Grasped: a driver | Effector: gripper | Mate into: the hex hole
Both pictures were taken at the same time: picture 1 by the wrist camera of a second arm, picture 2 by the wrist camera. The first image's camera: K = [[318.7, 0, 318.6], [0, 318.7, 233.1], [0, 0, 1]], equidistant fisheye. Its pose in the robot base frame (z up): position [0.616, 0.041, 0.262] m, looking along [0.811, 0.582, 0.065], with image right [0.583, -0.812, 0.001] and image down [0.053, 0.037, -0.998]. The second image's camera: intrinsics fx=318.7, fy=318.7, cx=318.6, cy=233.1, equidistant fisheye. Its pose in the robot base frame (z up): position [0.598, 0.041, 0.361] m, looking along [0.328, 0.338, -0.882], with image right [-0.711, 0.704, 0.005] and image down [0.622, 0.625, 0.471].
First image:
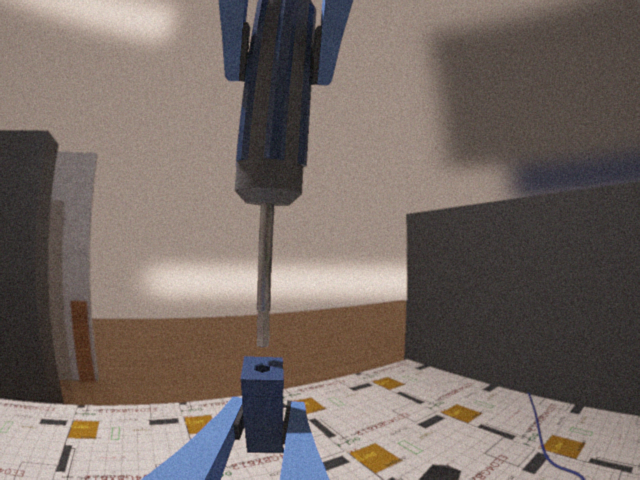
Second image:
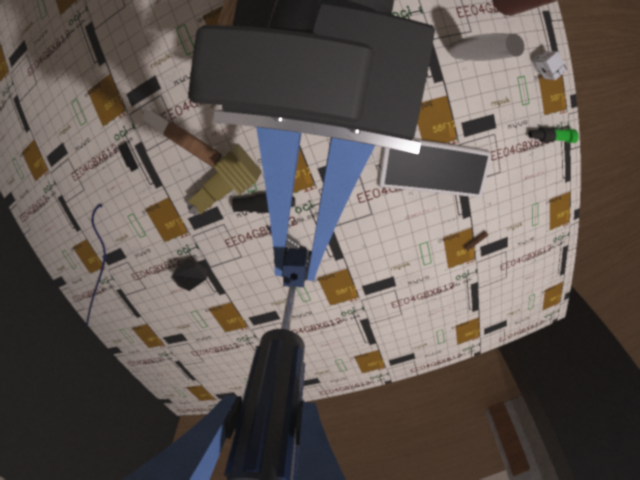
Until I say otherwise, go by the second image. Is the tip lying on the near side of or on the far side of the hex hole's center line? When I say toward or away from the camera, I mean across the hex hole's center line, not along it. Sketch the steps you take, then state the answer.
The second image: tip at (292, 288), hex hole at (293, 276)
The first image: tip at (263, 345), hex hole at (262, 367)
Let g be the gap along the axis, d the offset away from the second image's camera, and s the offset to the right in the second image
s ≈ 0.7 mm
In the second image it looks 5.6 mm out along the axis: 0.41 g + 0.91 d = 5.6
In the first image it looks 6.2 mm out along the axis: 0.84 g + 0.52 d + 0.12 s = 6.2
Solving: g = 4.8 mm, d = 4.0 mm
So: Far side

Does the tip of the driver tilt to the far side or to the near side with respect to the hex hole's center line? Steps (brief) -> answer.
Tip at (292, 288)
50 mm back along its center line: (279, 362)
If it were straight, that would be at (280, 348)
The difference has a component of 14.7 px to the far side
At about 2.11 px/mm, that's 14.7 / 2.11 = 7.0 mm
Its back end leans asin(7.0 / 50) = 8° that way, so its tip points to the near side
So: Near side

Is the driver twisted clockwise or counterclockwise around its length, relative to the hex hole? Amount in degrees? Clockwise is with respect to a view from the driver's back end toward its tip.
Can't tell exactly from this view: somewhere between 21° clockwise and 10° counterclockwise. A closer look or another angle would help.
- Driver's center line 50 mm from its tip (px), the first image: (270, 157)
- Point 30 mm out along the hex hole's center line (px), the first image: (262, 257)
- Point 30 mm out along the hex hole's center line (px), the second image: (287, 305)
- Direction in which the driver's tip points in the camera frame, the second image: [0.03, -0.41, 0.91]
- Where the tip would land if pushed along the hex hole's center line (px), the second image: (293, 284)
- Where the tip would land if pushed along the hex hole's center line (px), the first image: (263, 360)

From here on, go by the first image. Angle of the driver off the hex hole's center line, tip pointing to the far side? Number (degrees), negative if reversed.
-8

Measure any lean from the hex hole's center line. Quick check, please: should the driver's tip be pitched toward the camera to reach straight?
No
